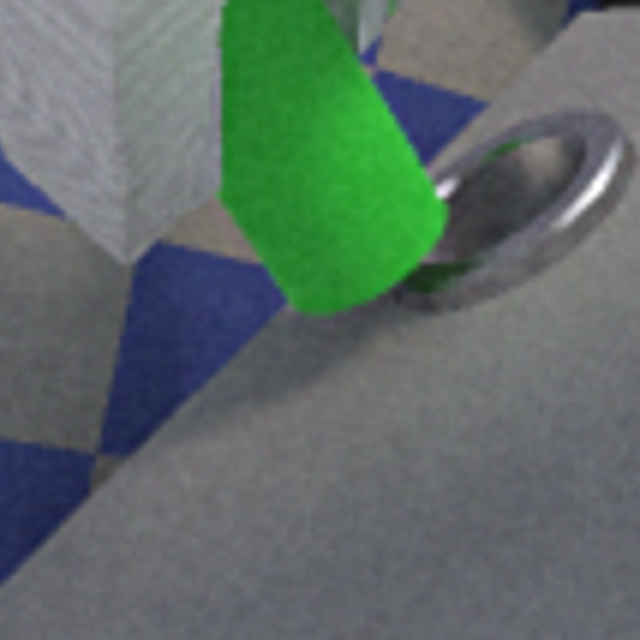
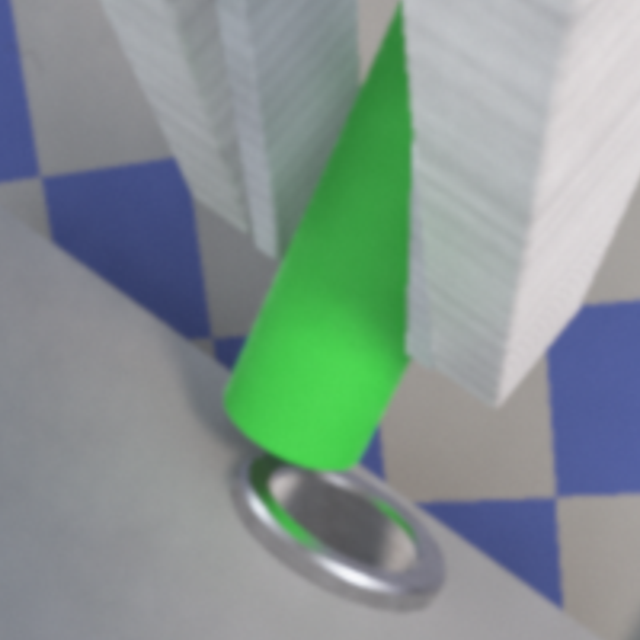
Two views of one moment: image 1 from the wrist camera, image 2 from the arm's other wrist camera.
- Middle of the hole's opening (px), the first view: (494, 195)
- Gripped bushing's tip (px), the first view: (365, 251)
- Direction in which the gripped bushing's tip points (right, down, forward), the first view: [0.53, 0.64, 0.56]
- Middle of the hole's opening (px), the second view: (348, 517)
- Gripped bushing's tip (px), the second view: (292, 425)
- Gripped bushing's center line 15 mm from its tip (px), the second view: (378, 249)
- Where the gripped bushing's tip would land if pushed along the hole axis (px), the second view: (279, 449)
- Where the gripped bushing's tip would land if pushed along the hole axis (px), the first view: (383, 278)
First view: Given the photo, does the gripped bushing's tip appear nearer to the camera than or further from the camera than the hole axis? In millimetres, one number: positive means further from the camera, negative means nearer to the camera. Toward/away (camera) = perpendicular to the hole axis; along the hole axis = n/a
-1
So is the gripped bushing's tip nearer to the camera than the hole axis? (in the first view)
Yes
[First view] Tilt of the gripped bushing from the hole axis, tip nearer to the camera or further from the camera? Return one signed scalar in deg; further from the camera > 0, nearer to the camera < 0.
4
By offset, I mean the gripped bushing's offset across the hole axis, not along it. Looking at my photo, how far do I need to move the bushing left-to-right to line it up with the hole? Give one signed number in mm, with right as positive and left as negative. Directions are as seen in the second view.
+7 mm
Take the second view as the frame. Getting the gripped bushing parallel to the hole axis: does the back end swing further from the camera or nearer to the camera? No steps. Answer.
Further
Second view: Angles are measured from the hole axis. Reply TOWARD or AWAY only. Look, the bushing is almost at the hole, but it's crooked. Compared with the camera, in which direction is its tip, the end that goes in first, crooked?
AWAY
